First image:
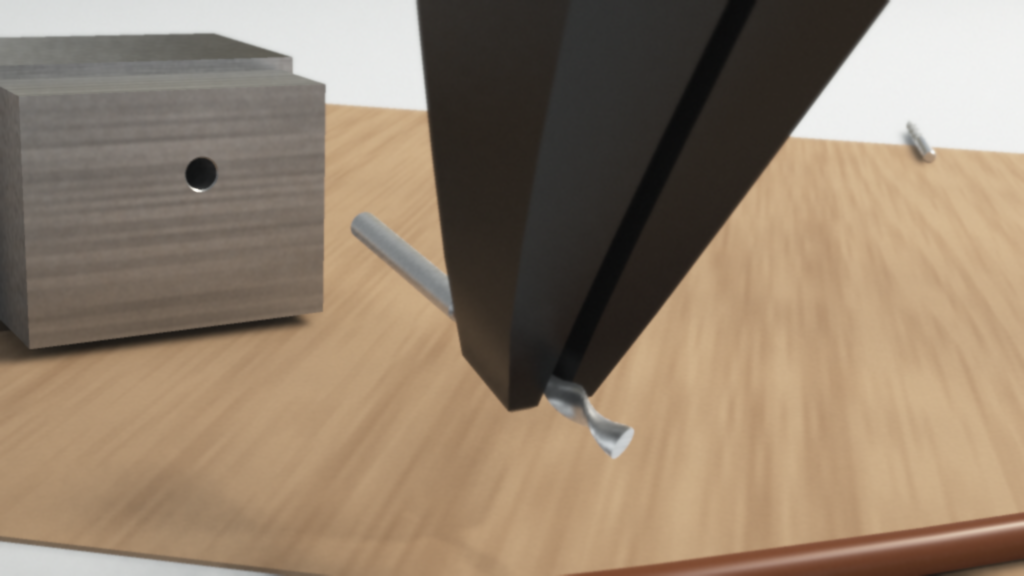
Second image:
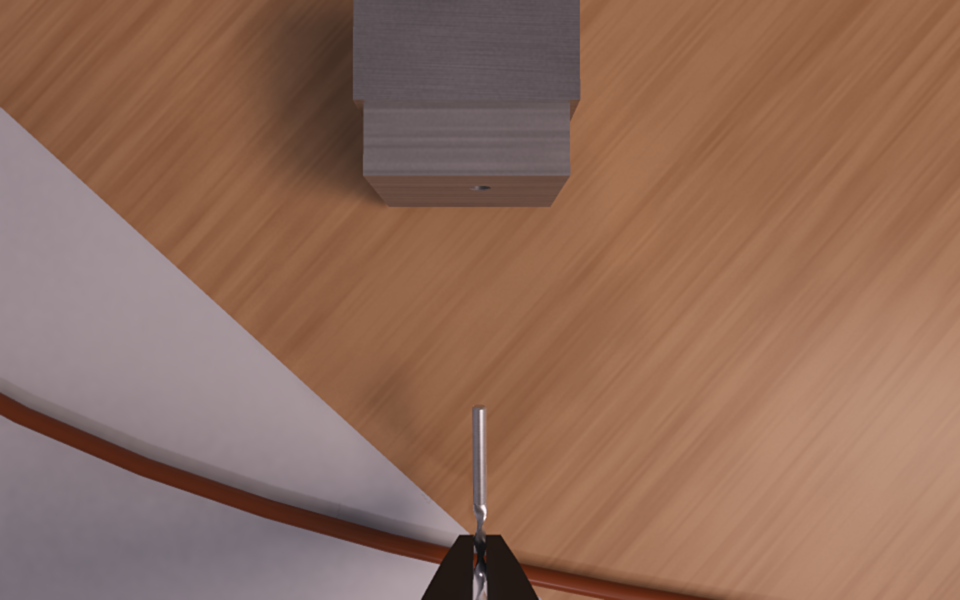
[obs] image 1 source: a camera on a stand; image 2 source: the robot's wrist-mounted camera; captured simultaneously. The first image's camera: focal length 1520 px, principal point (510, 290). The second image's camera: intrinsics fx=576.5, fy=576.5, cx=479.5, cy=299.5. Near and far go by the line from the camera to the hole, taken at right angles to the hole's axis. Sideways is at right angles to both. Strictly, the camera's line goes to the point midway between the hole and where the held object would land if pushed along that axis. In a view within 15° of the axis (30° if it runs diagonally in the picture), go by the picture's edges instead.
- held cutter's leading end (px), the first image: (362, 224)
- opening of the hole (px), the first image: (201, 174)
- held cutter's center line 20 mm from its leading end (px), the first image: (451, 299)
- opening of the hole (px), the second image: (480, 188)
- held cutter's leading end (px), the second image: (479, 406)
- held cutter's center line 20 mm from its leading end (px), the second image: (479, 492)
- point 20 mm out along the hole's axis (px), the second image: (480, 275)
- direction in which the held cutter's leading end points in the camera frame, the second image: [-0.01, -0.99, -0.14]
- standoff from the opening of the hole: 49 mm
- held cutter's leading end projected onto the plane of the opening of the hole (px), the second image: (479, 184)
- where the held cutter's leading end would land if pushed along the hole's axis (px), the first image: (199, 147)
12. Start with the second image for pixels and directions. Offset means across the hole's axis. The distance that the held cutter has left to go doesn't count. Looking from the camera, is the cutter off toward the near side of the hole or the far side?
Near side
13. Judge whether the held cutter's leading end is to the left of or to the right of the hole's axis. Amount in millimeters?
0 mm
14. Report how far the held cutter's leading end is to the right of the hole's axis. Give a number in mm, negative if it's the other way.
0
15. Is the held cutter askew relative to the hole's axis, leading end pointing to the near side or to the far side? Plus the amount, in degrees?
10 degrees to the near side
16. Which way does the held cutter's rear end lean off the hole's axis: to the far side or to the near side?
far side
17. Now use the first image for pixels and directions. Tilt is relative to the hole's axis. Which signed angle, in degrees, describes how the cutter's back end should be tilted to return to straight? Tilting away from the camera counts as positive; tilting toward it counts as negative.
-5°
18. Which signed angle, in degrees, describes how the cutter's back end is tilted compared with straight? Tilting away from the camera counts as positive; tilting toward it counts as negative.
+5°
